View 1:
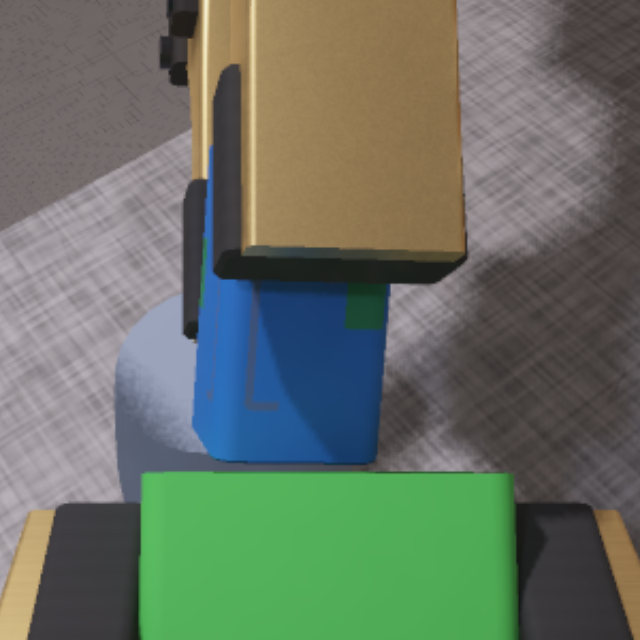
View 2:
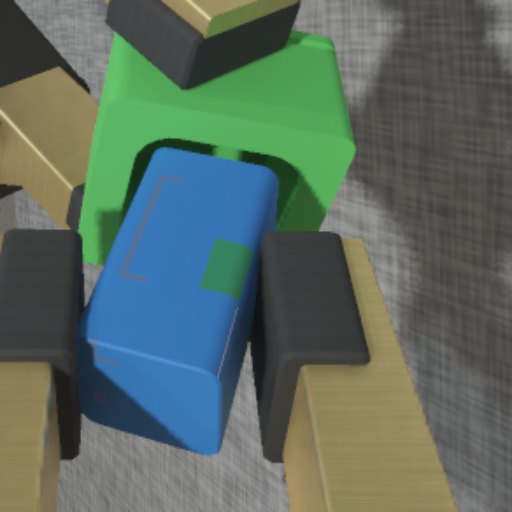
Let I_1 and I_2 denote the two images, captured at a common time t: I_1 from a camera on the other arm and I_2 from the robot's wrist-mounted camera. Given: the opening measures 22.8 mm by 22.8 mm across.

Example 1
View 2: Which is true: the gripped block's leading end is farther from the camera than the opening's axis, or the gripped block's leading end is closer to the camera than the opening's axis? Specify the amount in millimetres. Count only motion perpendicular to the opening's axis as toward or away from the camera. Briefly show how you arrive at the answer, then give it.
View 2: tip at [214, 200], opening at [206, 205]
View 1: tip at [280, 443], opening at [321, 472]
Let g be the gap along the axis, d the offset away from view 2's camera, and s the offset to the right in view 2
s ≈ 1.2 mm
In view 2 it looks -0.7 mm out along the axis: 0.73 g + 0.69 d = -0.7
In view 1 it looks -4.2 mm across the axis (right is positive): 0.96 d - 0.28 s = -4.2
Solving: g = 2.8 mm, d = -4.0 mm
Final answer: 4.0 mm closer
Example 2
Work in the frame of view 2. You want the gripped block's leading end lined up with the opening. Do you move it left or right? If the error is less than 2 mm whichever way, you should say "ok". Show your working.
Tip at [214, 200], opening at [206, 205]
Gap along the axis ≈ 2.9 mm
Pushed straight in, it lands at [214, 184]
Its miss has a component of 8.5 px right
Scale that way ≈ 7.25 px/mm
Offset = 8.5 / 7.25 = 1.2 mm
Final answer: ok
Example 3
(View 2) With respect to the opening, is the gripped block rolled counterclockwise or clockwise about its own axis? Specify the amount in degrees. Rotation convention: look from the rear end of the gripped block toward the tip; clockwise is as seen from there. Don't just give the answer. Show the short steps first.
Across its tip, its midline runs from [155, 187] to [276, 213]
Matched to the opening, that would run from [156, 178] to [274, 222]
So it's rolled about 13° counterclockwise
Final answer: 13 degrees counterclockwise
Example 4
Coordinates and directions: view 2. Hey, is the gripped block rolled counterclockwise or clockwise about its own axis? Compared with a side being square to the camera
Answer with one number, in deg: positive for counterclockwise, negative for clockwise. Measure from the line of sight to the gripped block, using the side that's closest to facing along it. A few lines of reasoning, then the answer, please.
Across its tip, its midline runs from [155, 187] to [276, 213]
Square to the camera, that would run from [156, 178] to [274, 222]
So it's rolled about 13° counterclockwise
Final answer: 13
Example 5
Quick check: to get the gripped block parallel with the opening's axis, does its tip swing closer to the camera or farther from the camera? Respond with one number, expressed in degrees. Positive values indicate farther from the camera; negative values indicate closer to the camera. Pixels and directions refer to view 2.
1
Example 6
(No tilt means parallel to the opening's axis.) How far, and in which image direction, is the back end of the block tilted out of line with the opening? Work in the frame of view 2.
15° to the left
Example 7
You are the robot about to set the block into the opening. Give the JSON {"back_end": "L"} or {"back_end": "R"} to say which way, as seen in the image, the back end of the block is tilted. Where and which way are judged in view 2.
{"back_end": "L"}
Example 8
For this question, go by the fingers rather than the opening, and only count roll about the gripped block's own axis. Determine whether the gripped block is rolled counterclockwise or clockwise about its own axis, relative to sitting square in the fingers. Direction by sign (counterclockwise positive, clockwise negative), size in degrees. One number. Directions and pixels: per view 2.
3
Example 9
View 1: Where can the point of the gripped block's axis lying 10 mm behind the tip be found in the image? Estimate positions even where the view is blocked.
[287, 348]
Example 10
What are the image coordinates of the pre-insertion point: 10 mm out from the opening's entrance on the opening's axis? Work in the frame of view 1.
[320, 375]
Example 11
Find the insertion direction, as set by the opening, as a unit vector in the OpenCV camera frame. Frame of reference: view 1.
[0.00, 0.99, -0.16]
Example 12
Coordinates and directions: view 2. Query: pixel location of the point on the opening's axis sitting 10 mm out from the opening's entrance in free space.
[206, 261]
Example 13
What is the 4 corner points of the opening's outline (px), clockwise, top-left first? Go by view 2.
[141, 131], [309, 162], [263, 269], [112, 243]
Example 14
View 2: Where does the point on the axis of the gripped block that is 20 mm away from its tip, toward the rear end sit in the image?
[172, 321]
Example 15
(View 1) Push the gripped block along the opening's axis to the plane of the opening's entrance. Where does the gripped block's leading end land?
[280, 472]
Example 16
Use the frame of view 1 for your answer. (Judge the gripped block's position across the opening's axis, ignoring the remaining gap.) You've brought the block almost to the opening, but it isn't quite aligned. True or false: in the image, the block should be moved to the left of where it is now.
False
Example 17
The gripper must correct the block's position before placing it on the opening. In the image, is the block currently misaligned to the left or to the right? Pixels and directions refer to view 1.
To the left
